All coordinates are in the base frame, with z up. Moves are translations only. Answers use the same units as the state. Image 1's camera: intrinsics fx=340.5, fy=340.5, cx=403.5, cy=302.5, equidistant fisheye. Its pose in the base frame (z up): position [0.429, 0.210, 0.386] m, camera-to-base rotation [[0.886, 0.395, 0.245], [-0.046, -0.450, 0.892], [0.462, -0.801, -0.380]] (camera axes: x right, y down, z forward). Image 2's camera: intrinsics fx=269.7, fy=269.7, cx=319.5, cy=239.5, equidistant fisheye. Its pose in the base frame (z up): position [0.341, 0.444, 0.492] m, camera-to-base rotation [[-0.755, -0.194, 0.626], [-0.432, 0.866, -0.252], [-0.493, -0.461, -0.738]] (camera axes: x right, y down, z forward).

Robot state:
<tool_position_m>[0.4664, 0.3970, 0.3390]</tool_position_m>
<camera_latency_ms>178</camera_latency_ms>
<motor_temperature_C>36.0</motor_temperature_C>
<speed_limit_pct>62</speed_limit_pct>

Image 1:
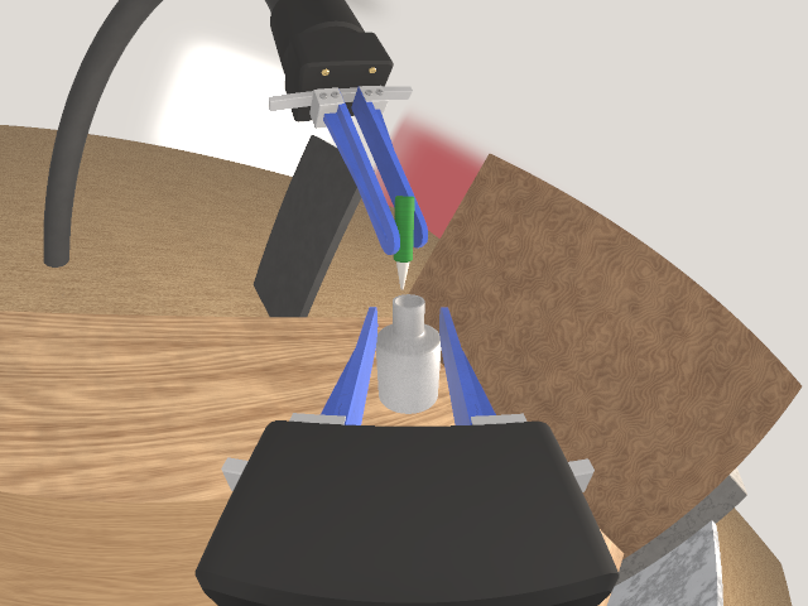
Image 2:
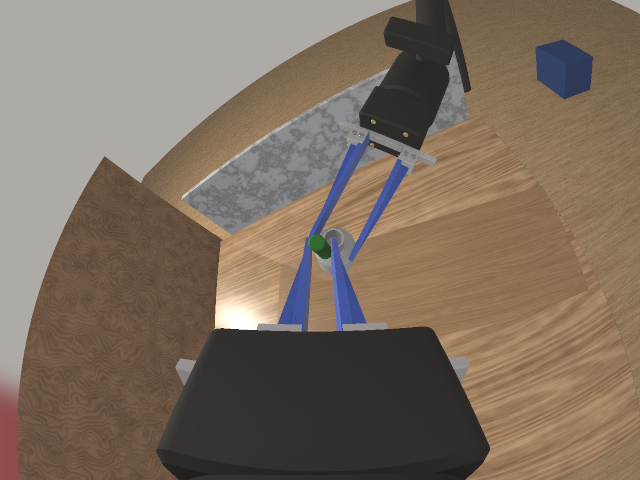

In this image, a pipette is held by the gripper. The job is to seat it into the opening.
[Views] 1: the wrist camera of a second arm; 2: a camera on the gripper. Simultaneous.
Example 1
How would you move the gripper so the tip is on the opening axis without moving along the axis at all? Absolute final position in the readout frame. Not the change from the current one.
[0.4689, 0.3813, 0.3405]
